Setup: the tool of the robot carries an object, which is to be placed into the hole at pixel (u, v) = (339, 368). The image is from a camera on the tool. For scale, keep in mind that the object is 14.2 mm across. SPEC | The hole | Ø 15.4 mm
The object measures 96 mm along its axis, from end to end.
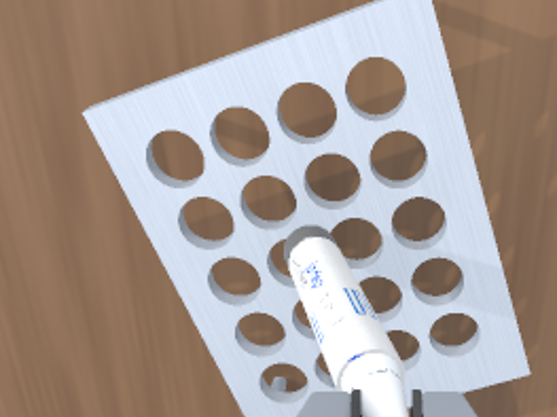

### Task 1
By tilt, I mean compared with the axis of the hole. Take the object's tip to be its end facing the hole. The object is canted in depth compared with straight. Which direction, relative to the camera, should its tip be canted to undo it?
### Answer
Toward the camera
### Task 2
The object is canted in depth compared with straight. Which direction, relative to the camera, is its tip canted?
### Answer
Away from the camera
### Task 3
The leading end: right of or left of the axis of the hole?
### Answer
Left
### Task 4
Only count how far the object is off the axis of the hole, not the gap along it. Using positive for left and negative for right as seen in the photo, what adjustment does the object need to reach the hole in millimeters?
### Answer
-13 mm
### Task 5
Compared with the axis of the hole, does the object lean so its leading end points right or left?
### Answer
Left
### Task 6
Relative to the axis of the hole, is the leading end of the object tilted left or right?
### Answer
Left
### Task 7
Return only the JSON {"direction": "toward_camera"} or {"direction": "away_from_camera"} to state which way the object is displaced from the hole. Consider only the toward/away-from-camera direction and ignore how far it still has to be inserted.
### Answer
{"direction": "toward_camera"}
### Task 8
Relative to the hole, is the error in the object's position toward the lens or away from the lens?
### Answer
Toward the lens
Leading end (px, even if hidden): (309, 248)
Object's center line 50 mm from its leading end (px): (351, 337)
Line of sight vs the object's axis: 25 deg
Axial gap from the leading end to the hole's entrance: 9 mm
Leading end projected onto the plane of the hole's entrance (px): (311, 235)
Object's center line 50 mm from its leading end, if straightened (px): (290, 342)
